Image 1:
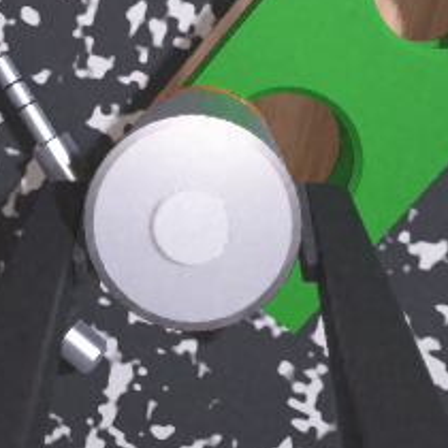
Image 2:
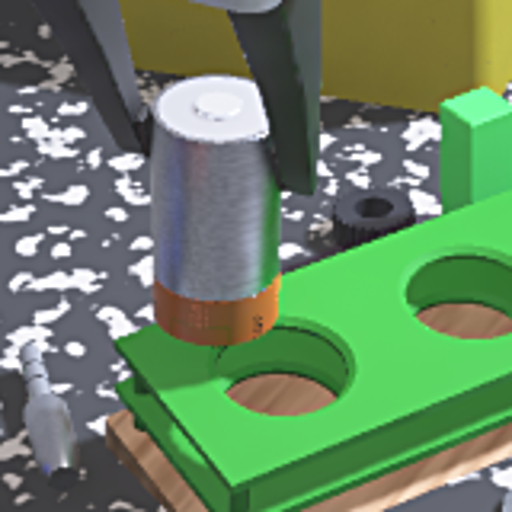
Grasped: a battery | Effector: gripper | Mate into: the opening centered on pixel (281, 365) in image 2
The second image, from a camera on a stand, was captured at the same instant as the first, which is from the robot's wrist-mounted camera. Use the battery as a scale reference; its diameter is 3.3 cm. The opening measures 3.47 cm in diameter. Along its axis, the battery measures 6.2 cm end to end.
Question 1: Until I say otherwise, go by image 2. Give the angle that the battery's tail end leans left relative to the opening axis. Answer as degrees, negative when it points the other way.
0
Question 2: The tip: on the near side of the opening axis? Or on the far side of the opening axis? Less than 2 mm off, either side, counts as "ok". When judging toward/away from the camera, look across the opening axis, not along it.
far side
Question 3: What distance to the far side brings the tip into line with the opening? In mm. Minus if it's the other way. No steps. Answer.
-10.9
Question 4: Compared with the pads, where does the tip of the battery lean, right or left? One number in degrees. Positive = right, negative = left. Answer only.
2
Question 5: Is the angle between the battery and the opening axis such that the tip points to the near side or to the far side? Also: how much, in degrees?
near side, 6°
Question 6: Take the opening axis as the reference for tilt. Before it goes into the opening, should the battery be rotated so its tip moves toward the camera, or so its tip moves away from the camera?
It should be rotated so its tip moves away from the camera.
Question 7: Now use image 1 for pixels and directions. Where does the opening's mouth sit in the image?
(285, 163)
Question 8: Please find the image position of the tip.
(203, 155)
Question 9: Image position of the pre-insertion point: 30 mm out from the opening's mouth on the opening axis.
(302, 204)
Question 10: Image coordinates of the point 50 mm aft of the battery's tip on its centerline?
(195, 206)
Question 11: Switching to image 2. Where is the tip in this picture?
(214, 310)
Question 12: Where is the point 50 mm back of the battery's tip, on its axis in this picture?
(217, 146)
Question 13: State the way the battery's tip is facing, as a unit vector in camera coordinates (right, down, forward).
[-0.01, 0.81, 0.58]
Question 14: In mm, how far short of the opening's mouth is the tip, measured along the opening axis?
8.9 mm
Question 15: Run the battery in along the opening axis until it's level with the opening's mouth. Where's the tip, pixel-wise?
(214, 335)
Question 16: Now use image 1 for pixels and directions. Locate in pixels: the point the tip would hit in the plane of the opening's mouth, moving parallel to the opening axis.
(203, 145)
